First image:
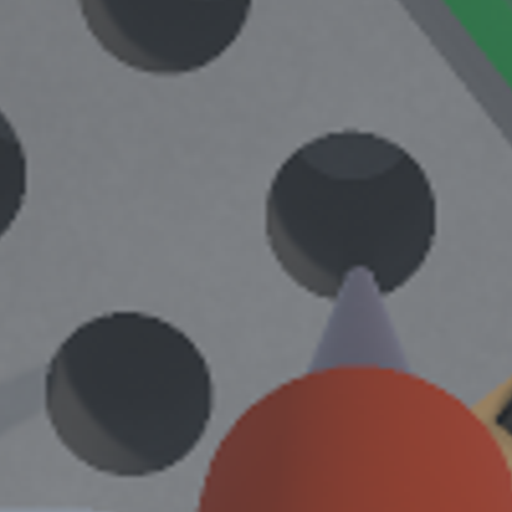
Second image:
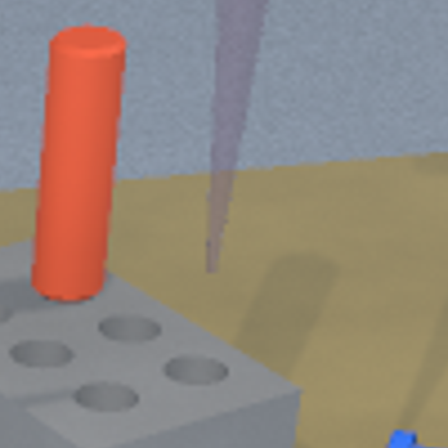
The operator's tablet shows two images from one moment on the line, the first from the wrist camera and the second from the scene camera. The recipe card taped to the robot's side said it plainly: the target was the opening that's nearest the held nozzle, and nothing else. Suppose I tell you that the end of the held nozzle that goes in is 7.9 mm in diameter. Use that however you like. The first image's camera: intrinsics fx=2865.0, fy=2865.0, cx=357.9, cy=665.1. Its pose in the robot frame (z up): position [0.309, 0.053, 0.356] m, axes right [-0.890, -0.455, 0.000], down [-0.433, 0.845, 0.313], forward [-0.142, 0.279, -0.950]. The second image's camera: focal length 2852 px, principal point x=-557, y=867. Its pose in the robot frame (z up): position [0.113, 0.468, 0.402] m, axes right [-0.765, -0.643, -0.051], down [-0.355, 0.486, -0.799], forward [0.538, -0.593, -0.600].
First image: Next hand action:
It's lined up and straight, so guide it straight in.
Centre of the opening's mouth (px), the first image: x=350, y=217
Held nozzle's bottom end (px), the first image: x=359, y=281
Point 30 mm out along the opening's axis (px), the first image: x=349, y=315
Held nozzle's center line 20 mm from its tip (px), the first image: x=359, y=358
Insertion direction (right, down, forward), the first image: [0.00, -0.31, 0.95]
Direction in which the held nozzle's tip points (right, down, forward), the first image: [0.00, -0.31, 0.95]
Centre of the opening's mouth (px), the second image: x=195, y=370
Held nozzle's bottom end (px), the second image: x=211, y=270
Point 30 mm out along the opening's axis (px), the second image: x=216, y=195
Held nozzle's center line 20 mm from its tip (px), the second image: x=225, y=149
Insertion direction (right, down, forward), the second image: [0.05, 0.80, 0.60]
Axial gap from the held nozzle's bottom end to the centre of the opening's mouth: 17.8 mm
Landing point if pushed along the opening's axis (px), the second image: x=198, y=372
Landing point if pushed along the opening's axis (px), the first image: x=359, y=226
